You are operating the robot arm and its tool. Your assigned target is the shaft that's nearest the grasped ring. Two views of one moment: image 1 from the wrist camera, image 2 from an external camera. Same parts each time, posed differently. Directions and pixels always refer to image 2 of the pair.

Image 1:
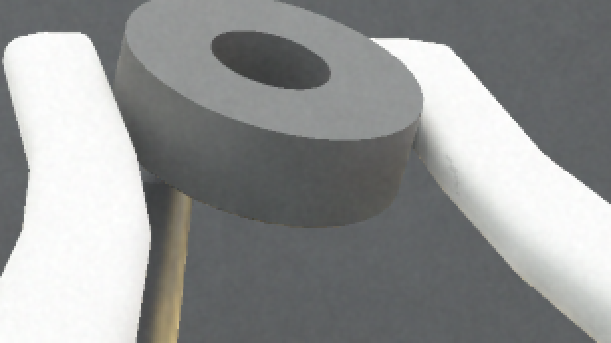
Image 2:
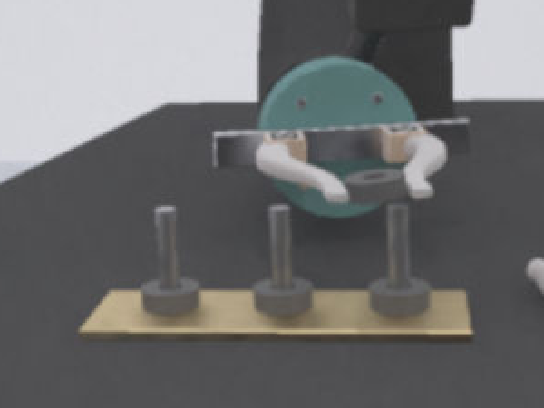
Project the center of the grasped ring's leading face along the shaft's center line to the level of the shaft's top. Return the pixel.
(377, 205)

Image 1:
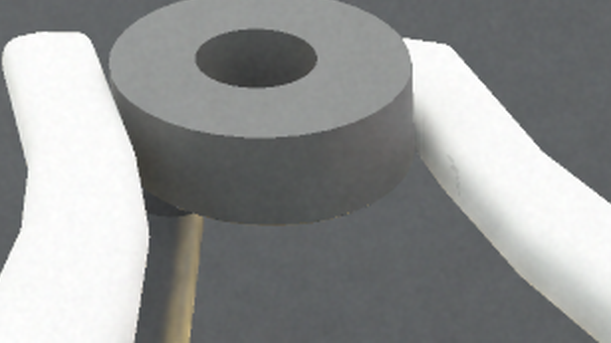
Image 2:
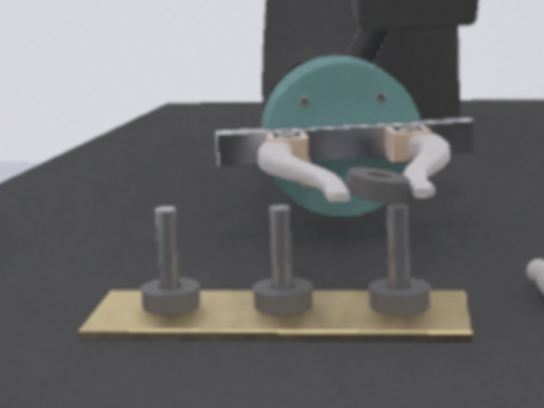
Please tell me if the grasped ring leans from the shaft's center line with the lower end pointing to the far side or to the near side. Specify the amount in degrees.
Near side, 1.6 degrees
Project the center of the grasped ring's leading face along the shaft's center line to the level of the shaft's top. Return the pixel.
(376, 207)

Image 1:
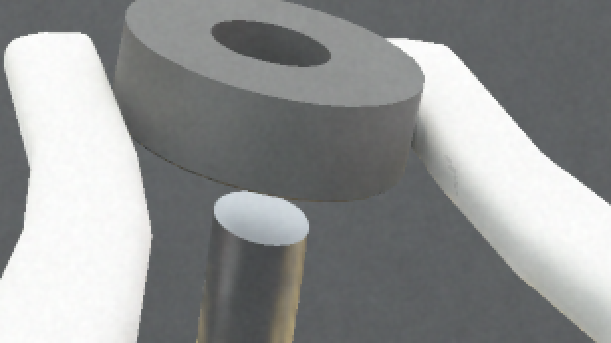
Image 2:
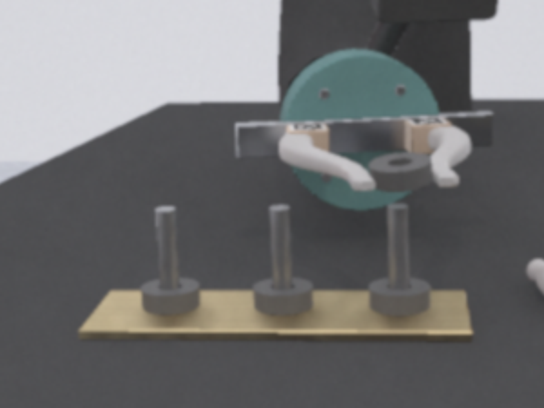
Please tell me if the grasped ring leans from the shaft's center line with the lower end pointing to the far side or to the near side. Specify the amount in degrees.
Far side, 6.0 degrees
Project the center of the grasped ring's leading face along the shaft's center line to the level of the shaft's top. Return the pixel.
(402, 205)
